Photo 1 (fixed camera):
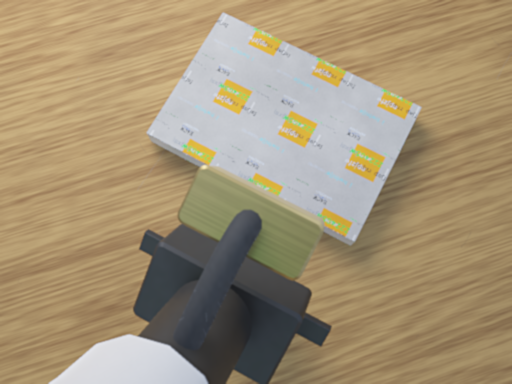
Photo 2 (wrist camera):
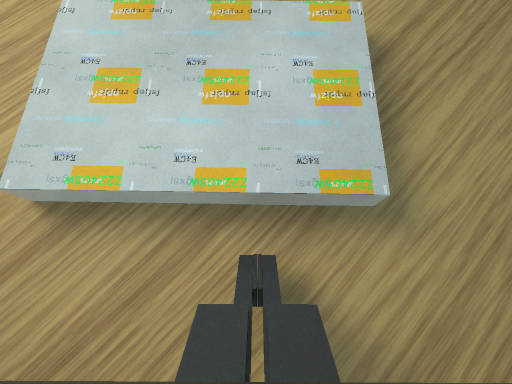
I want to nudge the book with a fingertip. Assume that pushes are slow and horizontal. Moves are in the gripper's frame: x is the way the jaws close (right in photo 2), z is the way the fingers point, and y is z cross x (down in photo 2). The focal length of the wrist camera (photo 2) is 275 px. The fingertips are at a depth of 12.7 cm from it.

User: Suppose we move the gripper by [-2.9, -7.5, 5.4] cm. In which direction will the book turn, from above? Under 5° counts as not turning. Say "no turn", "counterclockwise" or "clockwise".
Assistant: no turn

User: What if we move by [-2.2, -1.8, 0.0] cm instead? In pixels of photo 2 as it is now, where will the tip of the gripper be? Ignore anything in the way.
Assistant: [208, 225]

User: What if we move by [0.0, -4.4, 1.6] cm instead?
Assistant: [257, 161]

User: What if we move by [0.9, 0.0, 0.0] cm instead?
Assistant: [276, 262]
